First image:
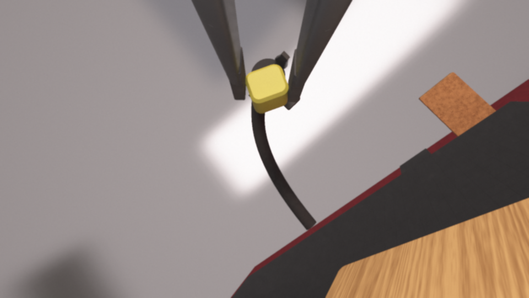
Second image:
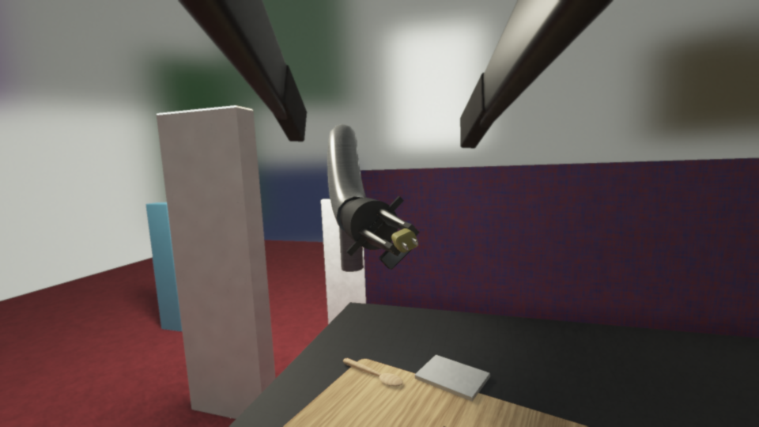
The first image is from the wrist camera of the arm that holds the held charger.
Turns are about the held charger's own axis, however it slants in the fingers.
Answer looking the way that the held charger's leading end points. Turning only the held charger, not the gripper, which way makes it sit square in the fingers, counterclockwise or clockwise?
Clockwise

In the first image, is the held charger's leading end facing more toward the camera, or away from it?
Away

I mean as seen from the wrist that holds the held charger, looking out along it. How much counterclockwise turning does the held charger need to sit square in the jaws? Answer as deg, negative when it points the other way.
-21.4
